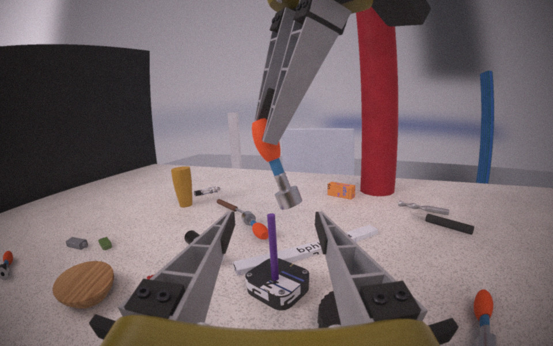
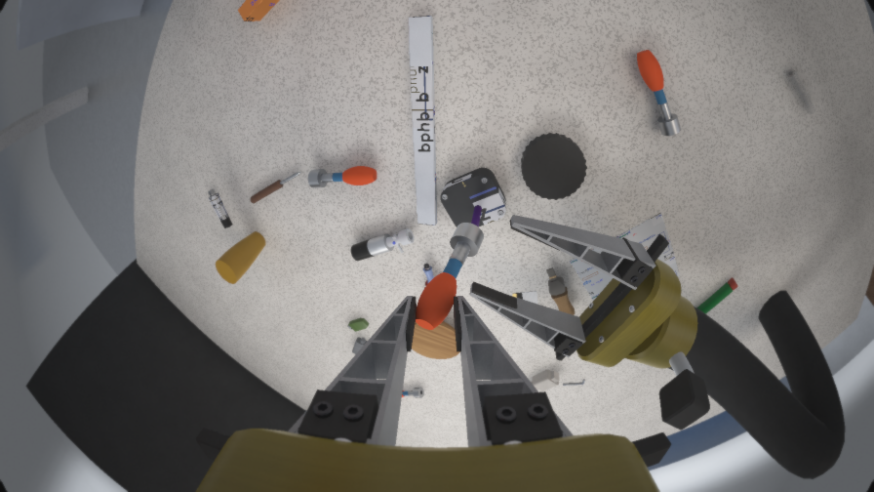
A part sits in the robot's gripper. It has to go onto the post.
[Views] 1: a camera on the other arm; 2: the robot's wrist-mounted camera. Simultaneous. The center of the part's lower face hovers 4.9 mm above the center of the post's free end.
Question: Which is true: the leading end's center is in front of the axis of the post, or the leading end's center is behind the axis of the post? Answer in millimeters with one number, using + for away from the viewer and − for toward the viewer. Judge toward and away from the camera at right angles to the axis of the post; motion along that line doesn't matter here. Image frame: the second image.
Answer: -15.9

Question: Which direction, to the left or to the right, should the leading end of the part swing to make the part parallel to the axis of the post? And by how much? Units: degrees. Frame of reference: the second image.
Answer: 11° left

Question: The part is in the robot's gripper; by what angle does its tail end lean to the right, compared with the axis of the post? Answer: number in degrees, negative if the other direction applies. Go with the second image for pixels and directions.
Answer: -11

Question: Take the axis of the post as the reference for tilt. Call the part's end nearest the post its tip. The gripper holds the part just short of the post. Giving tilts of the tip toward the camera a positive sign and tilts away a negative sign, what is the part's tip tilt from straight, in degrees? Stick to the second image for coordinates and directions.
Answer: +16°

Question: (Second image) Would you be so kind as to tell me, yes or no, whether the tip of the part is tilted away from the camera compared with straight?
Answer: No

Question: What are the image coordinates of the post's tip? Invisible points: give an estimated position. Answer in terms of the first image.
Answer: (271, 215)

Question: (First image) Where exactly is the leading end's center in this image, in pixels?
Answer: (291, 204)

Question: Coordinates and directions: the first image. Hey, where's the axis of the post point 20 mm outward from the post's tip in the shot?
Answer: (269, 188)

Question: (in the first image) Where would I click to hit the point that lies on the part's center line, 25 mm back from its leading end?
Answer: (278, 172)

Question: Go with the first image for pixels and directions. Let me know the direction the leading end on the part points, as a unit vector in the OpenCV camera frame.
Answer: [0.36, 0.93, 0.10]

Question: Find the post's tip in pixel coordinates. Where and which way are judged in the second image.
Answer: (470, 249)

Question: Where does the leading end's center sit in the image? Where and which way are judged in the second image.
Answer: (470, 233)

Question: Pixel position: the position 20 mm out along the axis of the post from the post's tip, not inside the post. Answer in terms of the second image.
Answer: (466, 269)

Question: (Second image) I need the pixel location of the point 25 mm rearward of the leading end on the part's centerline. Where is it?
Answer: (455, 264)

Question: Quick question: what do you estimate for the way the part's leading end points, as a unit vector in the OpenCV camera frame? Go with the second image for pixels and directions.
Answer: [0.41, -0.71, 0.57]

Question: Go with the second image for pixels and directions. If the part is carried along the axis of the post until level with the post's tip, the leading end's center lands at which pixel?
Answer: (471, 228)

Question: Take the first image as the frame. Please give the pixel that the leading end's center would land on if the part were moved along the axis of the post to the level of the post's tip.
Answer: (291, 210)

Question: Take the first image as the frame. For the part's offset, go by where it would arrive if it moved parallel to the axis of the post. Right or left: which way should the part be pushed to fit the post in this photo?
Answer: It should be pushed to the left.
